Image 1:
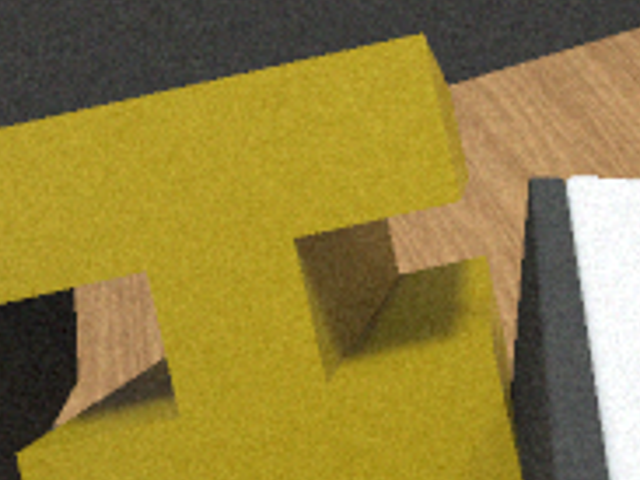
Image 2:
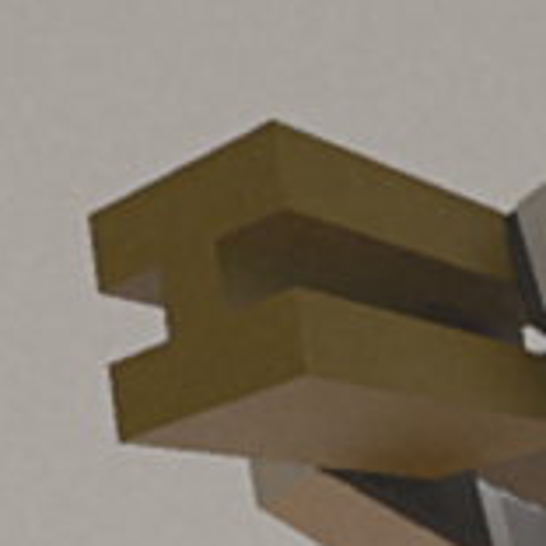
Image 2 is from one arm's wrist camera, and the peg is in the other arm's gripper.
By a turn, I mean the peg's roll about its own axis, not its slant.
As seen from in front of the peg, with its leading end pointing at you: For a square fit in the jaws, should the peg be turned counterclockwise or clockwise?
Counterclockwise
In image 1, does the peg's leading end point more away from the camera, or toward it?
Away
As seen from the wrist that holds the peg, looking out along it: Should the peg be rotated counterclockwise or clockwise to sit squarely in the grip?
Clockwise
